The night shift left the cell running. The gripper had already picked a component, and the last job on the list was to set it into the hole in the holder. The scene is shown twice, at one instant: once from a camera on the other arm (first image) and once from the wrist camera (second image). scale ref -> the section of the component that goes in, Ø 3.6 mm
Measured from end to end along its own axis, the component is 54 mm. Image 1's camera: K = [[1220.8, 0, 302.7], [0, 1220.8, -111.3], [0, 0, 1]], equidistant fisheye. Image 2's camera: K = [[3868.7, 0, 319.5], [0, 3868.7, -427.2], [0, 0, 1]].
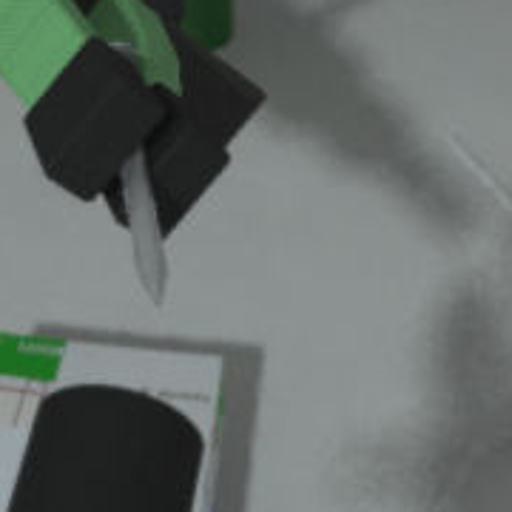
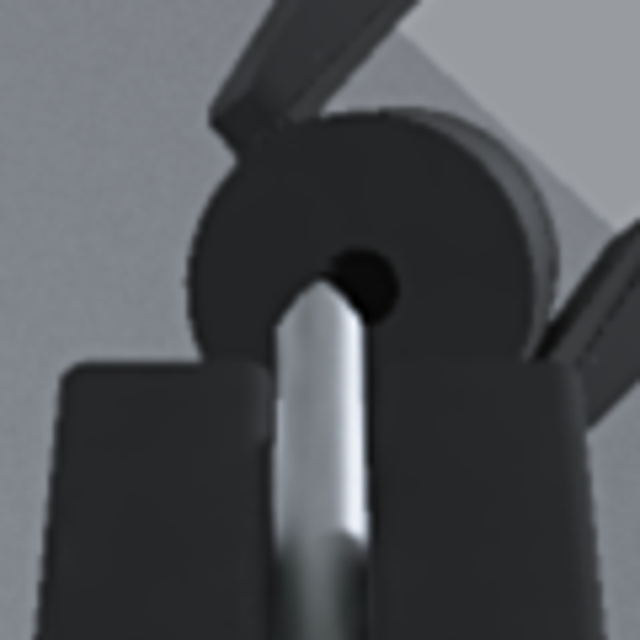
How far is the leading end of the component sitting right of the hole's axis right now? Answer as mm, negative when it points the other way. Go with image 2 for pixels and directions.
-0.2

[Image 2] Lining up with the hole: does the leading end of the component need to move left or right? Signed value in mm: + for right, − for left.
0.2

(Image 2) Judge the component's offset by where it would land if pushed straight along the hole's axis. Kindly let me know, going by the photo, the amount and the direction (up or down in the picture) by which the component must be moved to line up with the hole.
Down, 1.0 mm

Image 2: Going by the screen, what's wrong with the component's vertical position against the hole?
It's high

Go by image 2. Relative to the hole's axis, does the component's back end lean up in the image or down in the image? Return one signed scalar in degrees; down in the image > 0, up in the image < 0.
20.2
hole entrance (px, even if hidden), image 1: (120, 429)
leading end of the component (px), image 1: (158, 304)
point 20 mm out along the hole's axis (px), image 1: (156, 287)
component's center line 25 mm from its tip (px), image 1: (135, 178)
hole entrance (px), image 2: (358, 288)
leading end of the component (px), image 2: (320, 286)
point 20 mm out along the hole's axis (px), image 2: (318, 311)
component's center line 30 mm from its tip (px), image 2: (320, 590)
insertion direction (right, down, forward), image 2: [0.10, 0.13, 0.99]
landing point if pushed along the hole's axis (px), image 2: (354, 269)
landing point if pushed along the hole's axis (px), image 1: (128, 428)

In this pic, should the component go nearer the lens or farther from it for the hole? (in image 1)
Farther
